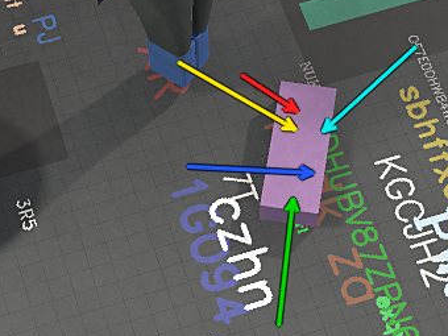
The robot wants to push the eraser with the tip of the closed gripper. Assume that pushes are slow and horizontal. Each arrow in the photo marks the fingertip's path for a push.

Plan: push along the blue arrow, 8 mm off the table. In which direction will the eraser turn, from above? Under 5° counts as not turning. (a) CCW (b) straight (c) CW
a
